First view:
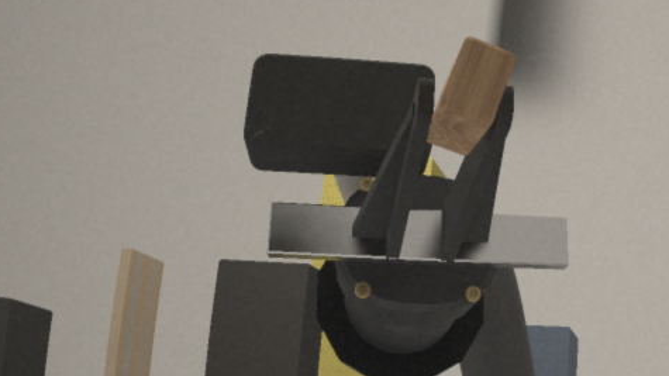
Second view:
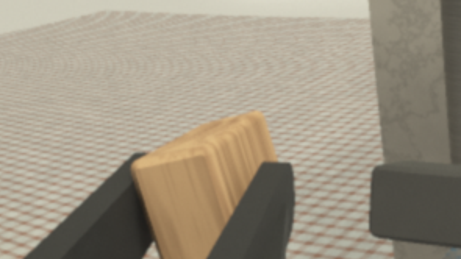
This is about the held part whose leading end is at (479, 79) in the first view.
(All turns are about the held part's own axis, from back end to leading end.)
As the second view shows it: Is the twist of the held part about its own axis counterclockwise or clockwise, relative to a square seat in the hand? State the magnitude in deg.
counterclockwise, 17°
